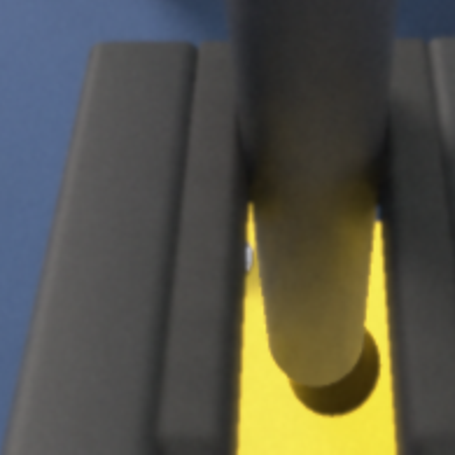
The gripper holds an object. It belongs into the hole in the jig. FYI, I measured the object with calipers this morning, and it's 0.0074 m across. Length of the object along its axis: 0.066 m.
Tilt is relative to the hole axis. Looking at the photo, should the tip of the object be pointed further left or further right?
It should be pointed further right.

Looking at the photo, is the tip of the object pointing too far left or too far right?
It's pointing too far left.

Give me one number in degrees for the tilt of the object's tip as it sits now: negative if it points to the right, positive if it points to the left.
+8.5°
